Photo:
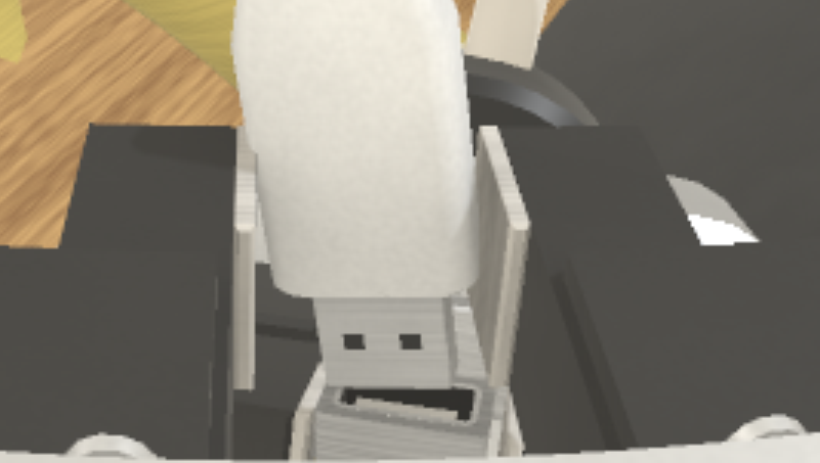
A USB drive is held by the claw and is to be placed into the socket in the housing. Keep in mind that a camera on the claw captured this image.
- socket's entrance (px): [408, 396]
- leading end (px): [393, 375]
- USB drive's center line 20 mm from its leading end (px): [368, 196]
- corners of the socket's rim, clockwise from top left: [349, 372], [476, 390], [469, 422], [338, 402]
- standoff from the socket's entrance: 2 mm
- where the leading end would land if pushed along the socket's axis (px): [392, 387]
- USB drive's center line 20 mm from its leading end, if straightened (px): [407, 198]

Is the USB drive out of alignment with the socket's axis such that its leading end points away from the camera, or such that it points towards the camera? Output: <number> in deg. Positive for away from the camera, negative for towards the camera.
-1

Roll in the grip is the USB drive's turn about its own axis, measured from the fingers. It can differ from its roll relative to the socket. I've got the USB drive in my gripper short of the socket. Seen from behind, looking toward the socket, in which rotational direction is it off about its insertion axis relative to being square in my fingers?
Clockwise

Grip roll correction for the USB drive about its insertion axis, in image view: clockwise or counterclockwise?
counterclockwise

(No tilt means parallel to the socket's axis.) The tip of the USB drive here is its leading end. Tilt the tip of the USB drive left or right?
Left

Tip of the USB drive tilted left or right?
Right

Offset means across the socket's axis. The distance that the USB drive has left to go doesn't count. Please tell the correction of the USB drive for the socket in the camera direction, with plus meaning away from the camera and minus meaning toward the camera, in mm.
-1 mm

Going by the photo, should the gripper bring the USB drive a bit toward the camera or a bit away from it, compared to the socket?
A bit toward the camera, 1 mm.
